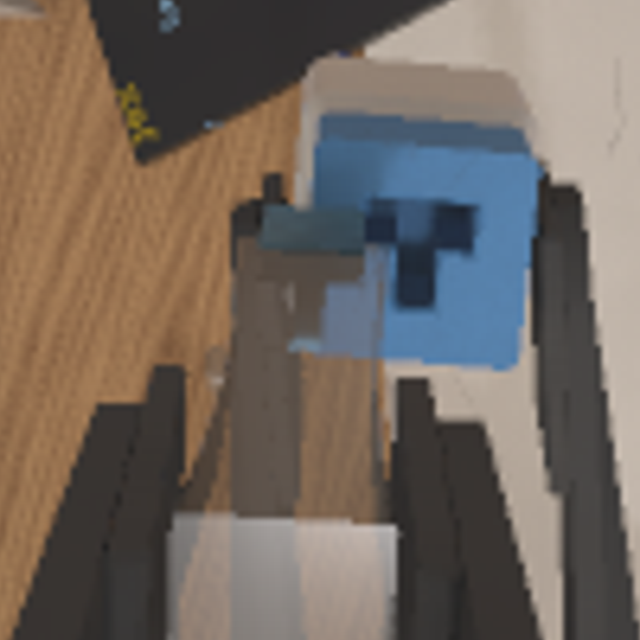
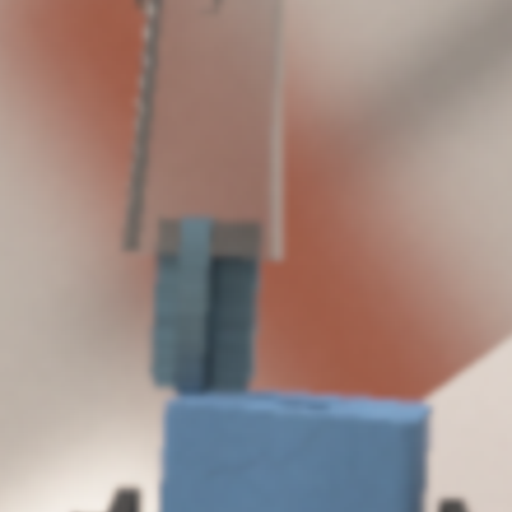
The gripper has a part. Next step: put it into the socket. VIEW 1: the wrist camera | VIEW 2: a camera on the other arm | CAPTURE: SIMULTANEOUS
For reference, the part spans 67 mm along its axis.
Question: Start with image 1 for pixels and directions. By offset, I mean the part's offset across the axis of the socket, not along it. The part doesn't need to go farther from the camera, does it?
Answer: Yes, it does.
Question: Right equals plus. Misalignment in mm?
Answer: -8.9 mm
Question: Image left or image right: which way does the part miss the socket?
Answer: Image left
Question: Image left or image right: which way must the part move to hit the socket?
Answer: Image right
